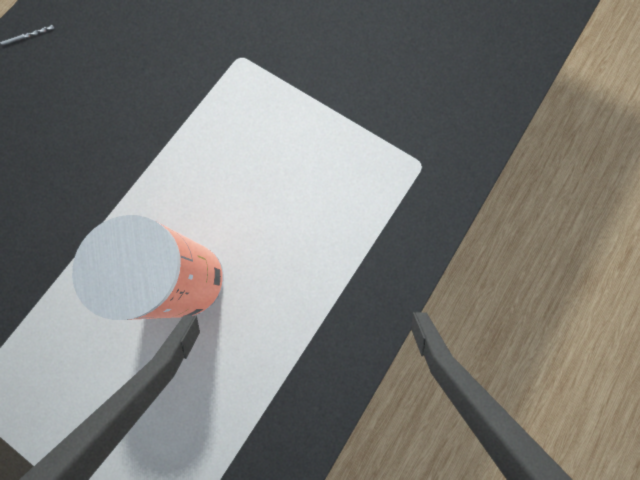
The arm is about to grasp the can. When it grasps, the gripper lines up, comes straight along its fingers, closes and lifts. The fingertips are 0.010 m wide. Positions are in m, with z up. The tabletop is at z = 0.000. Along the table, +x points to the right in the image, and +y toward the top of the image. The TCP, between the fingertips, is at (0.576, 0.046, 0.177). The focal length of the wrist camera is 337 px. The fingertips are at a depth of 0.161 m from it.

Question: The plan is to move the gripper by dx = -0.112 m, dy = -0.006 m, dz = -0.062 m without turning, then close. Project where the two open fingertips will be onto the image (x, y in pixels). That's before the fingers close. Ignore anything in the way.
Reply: (64, 329) and (218, 327)

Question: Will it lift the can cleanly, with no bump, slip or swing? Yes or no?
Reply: No

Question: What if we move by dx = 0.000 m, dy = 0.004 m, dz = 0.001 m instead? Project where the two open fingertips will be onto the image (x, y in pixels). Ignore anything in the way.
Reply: (198, 315) and (412, 312)

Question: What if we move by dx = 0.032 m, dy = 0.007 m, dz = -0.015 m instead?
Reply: (271, 309) and (466, 306)

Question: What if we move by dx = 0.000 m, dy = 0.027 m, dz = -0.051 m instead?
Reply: (231, 277) and (389, 275)

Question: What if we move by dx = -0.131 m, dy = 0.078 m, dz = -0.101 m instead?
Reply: (92, 222) and (215, 219)
